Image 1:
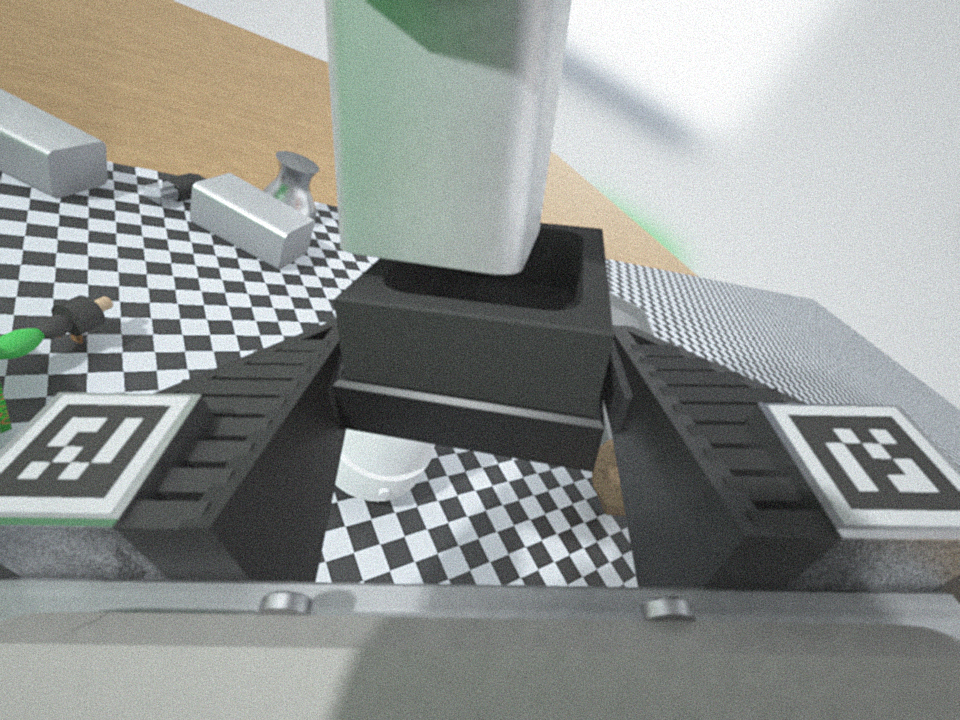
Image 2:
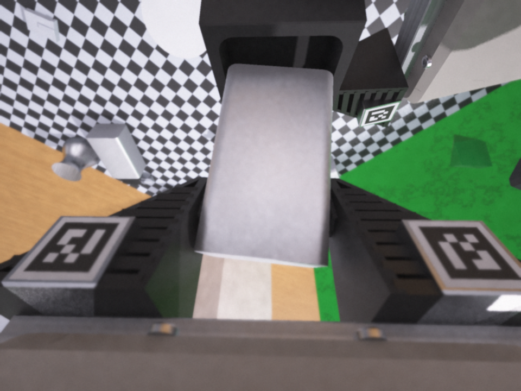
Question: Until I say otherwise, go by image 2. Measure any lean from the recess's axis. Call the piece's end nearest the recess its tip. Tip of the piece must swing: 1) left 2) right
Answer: 1

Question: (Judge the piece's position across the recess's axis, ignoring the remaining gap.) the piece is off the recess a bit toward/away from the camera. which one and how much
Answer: away, 8.0 mm

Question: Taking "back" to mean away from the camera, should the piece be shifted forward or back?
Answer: forward

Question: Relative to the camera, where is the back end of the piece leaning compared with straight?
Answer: Toward the camera

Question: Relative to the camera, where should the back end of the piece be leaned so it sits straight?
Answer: Away from the camera
